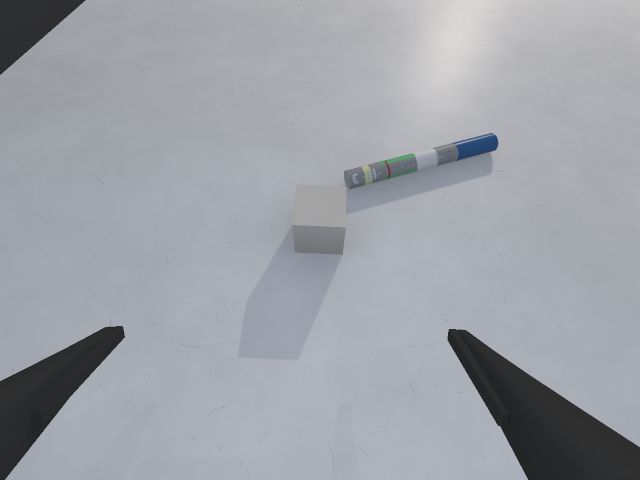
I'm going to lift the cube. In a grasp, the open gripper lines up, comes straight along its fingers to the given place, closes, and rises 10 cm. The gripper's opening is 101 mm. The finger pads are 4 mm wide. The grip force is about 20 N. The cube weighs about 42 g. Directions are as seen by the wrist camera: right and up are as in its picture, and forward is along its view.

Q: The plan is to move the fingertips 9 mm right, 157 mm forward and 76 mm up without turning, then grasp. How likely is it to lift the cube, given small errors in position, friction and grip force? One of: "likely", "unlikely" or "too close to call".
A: unlikely

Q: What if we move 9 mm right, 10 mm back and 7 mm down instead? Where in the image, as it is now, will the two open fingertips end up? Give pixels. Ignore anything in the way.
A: (139, 364) and (492, 367)

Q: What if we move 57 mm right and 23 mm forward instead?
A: (309, 316) and (578, 318)

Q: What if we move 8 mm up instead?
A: (124, 305) and (447, 308)
